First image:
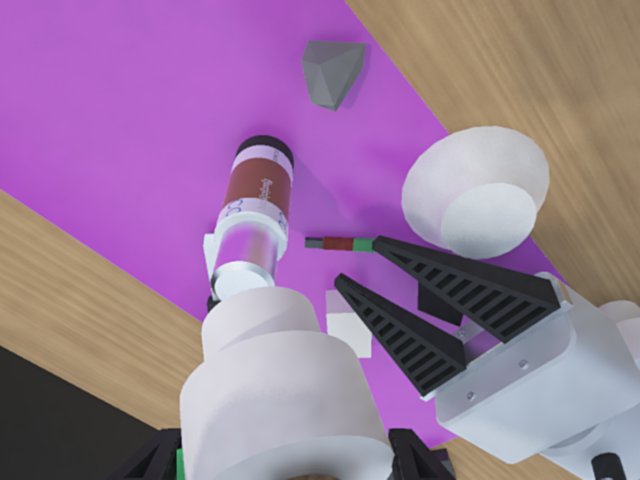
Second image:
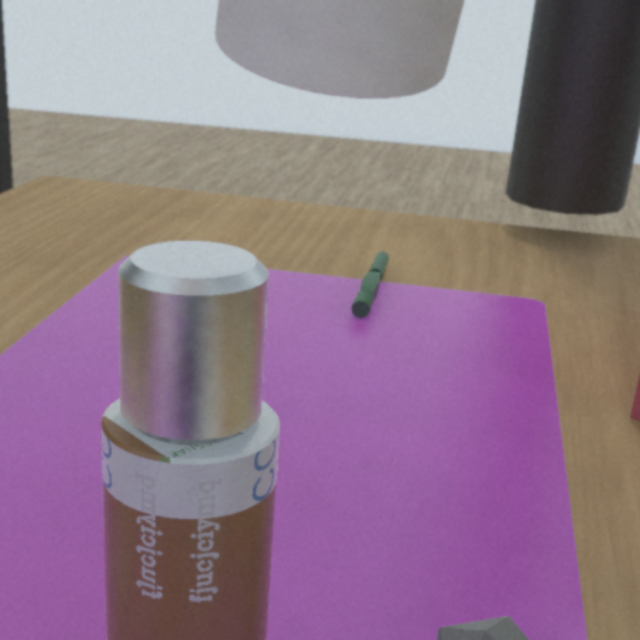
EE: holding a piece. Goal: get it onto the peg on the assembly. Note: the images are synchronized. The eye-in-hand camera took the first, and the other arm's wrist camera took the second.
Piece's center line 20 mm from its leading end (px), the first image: (271, 382)
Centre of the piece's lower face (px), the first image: (259, 325)
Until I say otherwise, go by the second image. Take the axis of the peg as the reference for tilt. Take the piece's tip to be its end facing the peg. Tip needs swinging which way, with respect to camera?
Toward the camera.
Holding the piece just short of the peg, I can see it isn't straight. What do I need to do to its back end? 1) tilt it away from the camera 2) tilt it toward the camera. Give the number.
1
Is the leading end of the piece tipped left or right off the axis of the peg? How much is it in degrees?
5° left
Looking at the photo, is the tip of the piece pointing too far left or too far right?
It's pointing too far left.
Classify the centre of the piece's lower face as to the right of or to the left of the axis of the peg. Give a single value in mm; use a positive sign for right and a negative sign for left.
19.1
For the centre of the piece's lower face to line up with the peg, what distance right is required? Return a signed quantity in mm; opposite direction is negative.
-19.1
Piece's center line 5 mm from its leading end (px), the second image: (336, 16)
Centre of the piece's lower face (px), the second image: (330, 51)
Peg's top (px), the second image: (194, 258)
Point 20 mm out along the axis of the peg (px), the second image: (196, 129)
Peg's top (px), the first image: (241, 289)
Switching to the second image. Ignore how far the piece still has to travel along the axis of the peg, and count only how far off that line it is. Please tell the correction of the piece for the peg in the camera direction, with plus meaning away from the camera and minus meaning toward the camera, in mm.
-0.7 mm
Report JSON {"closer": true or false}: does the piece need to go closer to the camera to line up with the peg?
{"closer": true}
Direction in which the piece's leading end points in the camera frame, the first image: [-0.26, -0.65, 0.71]
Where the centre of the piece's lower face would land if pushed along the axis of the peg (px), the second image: (315, 262)
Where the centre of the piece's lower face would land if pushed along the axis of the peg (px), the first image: (268, 256)
